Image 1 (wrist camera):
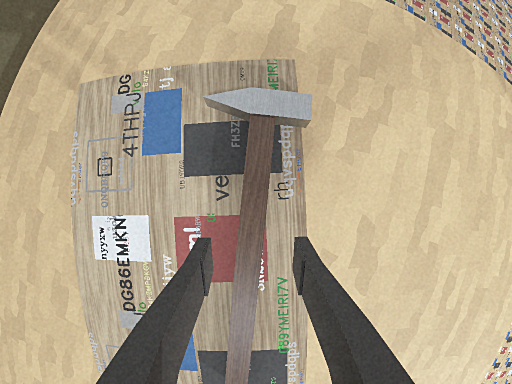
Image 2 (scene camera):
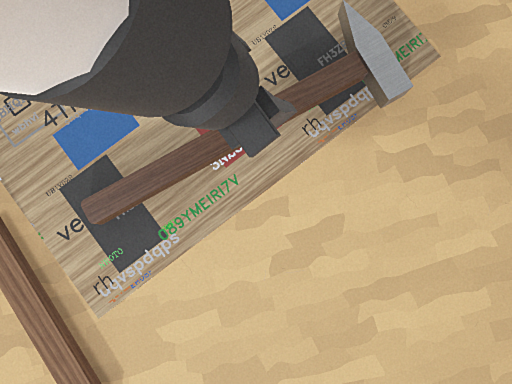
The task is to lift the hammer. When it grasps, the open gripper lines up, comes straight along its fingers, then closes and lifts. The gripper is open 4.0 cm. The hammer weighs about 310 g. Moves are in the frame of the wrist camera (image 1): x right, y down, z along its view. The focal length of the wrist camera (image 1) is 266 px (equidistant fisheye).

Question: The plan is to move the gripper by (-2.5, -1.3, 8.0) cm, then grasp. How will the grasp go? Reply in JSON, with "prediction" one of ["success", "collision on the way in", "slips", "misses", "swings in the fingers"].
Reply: {"prediction": "collision on the way in"}

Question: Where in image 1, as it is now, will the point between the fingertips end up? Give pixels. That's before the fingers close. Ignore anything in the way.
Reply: (222, 213)

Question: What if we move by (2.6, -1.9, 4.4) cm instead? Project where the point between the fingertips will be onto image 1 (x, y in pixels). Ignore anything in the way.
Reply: (293, 210)

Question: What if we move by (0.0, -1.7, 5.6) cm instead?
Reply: (253, 211)

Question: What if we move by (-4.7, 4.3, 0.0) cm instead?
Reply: (167, 326)

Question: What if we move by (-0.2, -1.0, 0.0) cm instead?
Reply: (248, 234)
